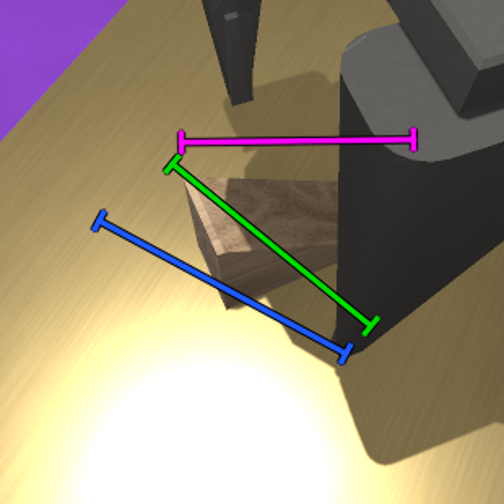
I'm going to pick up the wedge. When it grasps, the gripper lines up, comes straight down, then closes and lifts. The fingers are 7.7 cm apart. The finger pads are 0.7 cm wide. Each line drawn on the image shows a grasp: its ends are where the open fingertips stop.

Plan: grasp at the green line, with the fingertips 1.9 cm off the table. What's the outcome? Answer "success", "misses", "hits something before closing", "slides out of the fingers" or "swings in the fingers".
success
